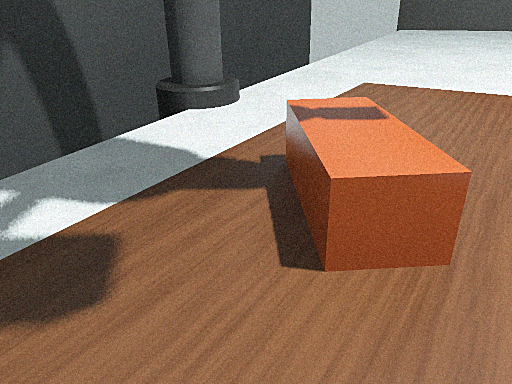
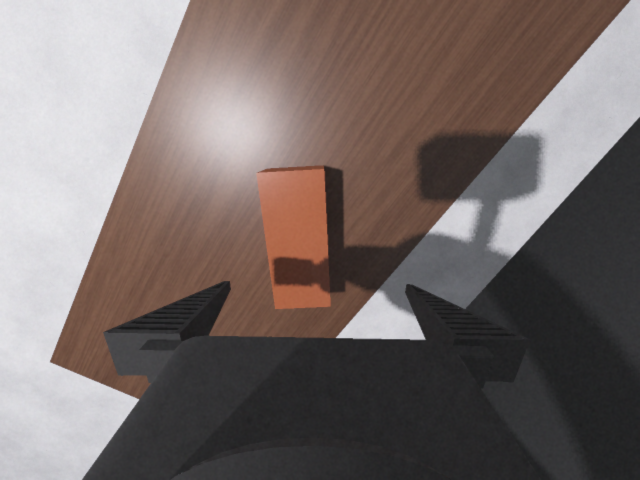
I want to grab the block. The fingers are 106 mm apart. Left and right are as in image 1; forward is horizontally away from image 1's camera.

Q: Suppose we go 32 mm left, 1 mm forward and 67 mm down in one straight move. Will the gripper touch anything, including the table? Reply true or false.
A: true
